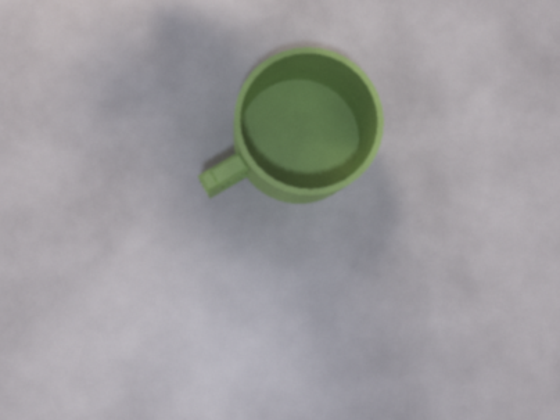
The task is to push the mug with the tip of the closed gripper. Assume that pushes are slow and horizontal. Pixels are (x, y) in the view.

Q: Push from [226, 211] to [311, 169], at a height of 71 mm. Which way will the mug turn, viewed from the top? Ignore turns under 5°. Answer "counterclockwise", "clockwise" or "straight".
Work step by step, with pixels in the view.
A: In the view, it goes mostly right.
The center of mass is at [294, 136]. Projected to the push's height, it's at [299, 126].
The push's line passes below the center of mass.
Pushing right, below the center of mass, turns it counterclockwise.
Answer: counterclockwise
